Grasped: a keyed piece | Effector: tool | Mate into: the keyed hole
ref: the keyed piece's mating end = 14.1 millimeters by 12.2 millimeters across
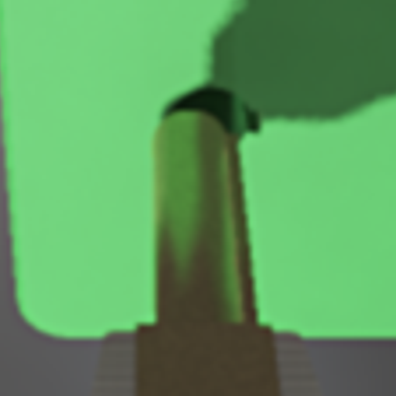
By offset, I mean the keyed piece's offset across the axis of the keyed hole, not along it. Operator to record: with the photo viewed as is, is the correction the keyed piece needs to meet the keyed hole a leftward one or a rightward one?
Rightward
